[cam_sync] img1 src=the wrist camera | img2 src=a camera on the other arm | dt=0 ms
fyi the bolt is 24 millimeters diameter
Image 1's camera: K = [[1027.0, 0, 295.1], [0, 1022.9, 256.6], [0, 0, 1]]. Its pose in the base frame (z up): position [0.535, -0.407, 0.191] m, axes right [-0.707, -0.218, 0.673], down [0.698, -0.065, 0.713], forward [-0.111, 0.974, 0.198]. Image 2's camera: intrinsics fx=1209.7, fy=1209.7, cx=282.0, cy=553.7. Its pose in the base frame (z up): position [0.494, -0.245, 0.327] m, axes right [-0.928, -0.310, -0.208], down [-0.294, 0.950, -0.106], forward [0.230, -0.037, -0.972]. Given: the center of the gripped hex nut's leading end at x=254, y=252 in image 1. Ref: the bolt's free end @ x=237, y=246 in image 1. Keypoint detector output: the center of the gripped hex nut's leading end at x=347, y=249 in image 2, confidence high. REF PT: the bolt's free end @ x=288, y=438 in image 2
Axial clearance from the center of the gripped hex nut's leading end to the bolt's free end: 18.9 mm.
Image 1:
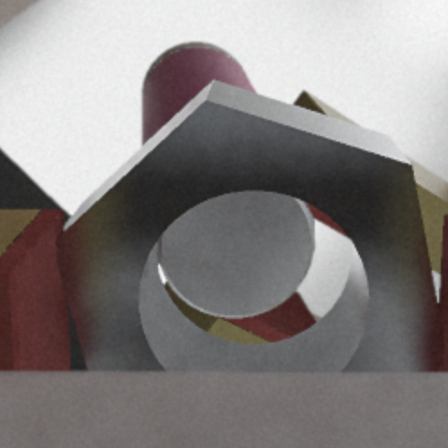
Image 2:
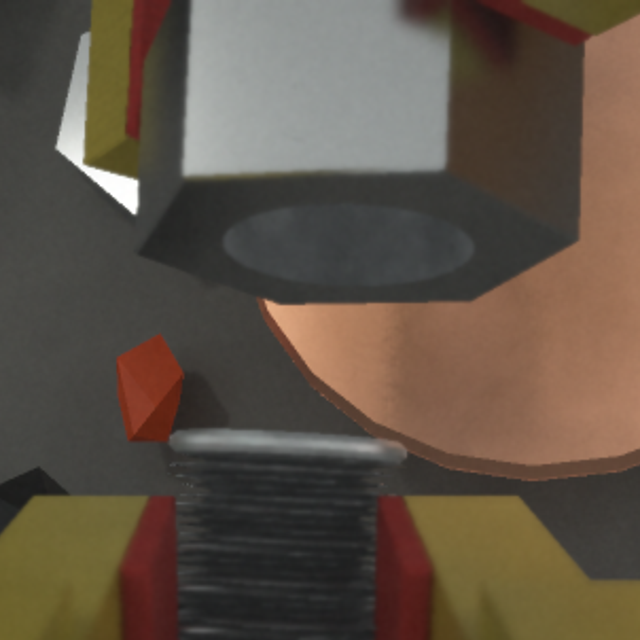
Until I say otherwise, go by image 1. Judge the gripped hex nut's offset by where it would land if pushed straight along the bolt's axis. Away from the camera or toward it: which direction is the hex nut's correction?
Away from the camera.

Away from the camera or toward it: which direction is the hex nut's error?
Toward the camera.

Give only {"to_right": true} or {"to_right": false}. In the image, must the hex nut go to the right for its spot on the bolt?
{"to_right": false}

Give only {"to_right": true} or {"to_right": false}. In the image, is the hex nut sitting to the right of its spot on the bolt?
{"to_right": true}

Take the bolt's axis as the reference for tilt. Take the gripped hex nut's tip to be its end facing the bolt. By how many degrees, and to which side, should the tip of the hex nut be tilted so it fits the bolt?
5° to the left

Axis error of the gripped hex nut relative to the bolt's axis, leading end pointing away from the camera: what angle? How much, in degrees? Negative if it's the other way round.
+5

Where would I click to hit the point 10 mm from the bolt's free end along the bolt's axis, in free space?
x=243, y=269

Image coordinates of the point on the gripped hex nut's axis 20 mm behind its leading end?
x=254, y=302

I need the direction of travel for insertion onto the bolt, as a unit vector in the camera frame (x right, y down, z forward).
[-0.14, -0.33, 0.94]

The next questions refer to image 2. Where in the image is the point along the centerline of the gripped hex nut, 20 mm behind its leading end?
x=355, y=53

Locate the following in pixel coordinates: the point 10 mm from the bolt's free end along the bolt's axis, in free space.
x=294, y=334

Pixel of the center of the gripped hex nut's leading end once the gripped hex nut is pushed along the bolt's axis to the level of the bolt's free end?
x=336, y=441

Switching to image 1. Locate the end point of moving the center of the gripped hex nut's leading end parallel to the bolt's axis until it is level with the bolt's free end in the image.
x=241, y=210

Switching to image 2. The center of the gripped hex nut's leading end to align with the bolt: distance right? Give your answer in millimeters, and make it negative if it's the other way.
-4.8

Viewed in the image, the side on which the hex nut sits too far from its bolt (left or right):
Right

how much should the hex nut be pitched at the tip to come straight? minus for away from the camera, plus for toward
-7°
